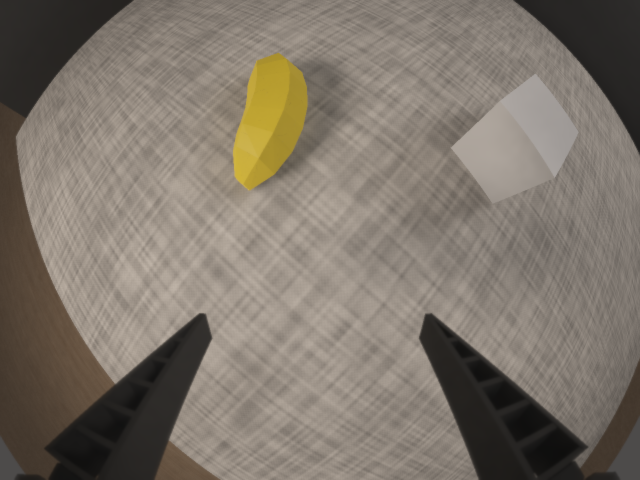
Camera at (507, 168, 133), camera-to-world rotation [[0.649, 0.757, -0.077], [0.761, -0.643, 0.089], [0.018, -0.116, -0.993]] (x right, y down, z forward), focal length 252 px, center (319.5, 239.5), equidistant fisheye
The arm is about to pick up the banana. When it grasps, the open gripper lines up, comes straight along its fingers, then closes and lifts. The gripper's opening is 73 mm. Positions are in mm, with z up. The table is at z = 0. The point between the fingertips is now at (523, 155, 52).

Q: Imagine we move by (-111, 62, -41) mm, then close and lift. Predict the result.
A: It's held firmly, and lifts cleanly.

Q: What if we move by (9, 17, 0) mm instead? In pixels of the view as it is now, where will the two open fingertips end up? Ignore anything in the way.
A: (262, 317) and (467, 309)

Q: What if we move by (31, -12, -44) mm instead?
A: (265, 367) and (404, 363)

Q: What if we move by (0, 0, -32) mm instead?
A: (236, 311) and (394, 312)

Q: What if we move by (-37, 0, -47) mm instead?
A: (204, 252) and (339, 253)

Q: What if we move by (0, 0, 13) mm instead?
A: (192, 334) and (438, 335)

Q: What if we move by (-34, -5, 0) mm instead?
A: (150, 258) and (350, 262)

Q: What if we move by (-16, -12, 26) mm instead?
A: (116, 318) and (390, 336)
